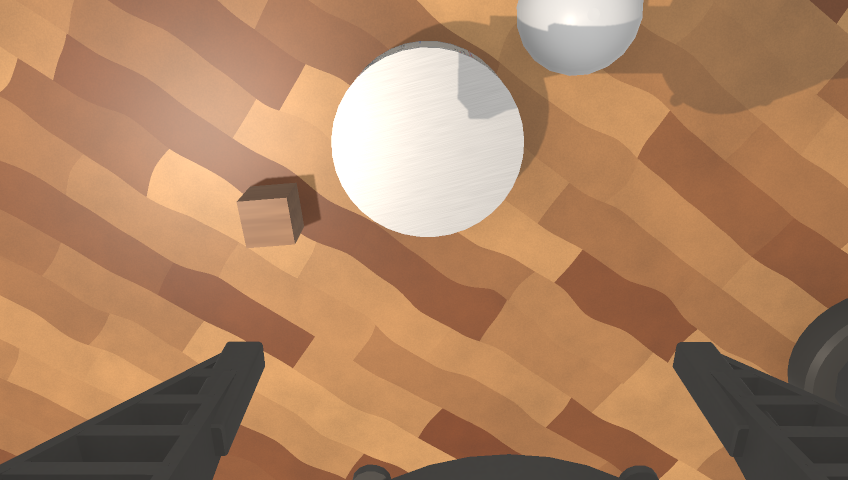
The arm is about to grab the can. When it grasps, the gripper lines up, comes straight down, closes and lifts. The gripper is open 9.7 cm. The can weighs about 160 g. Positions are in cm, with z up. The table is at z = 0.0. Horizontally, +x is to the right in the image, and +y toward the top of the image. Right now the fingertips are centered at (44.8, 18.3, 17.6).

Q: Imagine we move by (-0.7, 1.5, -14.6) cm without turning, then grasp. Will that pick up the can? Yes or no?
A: Yes

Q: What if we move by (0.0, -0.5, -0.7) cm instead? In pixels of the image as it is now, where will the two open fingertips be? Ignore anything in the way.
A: (273, 355) and (660, 356)

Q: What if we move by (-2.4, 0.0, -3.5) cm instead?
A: (210, 287) and (545, 288)

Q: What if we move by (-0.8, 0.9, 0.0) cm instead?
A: (227, 322) and (645, 322)

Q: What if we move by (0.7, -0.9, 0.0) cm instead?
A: (298, 386) and (698, 387)

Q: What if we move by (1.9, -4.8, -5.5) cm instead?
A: (371, 385) and (649, 385)

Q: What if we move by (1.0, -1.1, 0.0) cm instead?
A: (309, 393) and (707, 394)

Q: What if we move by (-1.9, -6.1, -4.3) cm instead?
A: (256, 437) and (542, 437)

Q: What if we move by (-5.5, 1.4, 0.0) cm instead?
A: (18, 300) and (442, 300)
